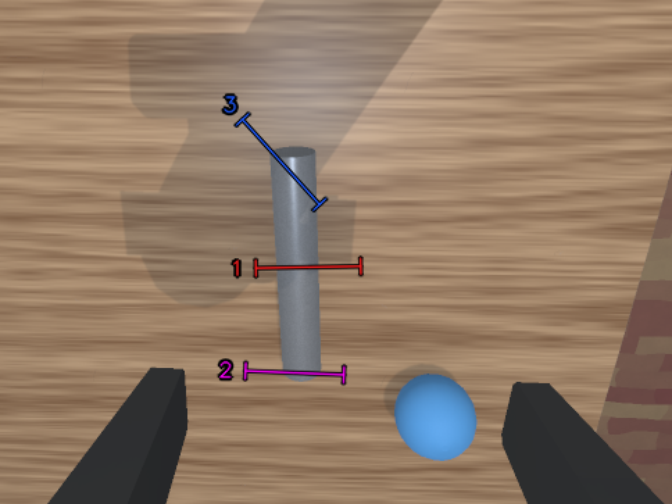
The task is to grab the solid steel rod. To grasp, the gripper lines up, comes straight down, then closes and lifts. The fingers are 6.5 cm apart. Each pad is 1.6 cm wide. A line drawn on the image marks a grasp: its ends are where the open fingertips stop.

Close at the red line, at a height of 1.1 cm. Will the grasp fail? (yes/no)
no
